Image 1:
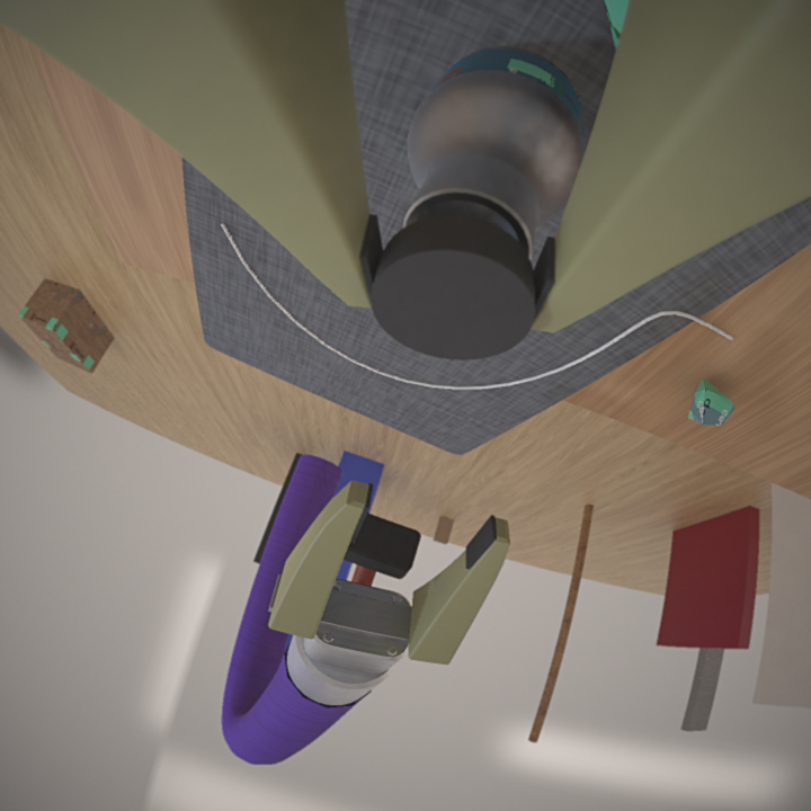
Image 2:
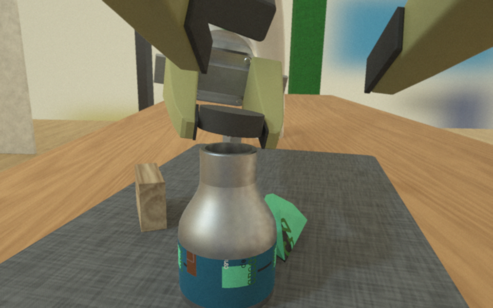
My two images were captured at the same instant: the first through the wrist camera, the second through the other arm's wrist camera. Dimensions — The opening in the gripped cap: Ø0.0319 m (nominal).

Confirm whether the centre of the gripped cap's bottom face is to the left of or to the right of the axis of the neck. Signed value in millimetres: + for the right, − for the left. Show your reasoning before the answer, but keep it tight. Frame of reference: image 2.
Leading end at x=229, y=130, neck at x=228, y=148
Gap along the axis ≈ 9.6 mm
Pushed straight on, it lands at x=229, y=148
Its miss has a component of 0.3 px to the right
Scale that way ≈ 1.86 px/mm
Offset = 0.3 / 1.86 = 0.2 mm
Answer: 0.2
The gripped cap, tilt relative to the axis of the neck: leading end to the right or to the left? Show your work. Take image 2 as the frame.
Leading end at x=229, y=130
10 mm back along its center line: x=232, y=112
If it were straight, that would be at x=229, y=112
The difference has a component of 2.6 px to the right
At about 1.92 px/mm, that's 2.6 / 1.92 = 1.4 mm
Its back end leans asin(1.4 / 10) = 8° that way, so its leading end points to the left
Answer: left
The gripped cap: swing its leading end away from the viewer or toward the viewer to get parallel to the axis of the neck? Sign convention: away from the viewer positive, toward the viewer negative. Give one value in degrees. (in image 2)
2
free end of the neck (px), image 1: x=465, y=245
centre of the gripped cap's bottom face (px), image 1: x=456, y=275
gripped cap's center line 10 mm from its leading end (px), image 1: x=452, y=308
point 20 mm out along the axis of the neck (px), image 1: x=445, y=305
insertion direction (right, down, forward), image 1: [0.29, -0.85, 0.43]
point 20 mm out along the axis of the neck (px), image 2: x=229, y=110
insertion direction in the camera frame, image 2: [-0.02, 0.97, 0.25]
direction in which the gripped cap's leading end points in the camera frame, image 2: [-0.16, 0.97, 0.21]
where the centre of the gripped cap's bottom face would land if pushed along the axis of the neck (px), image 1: x=465, y=249
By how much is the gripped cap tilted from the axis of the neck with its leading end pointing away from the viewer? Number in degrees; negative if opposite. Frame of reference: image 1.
2
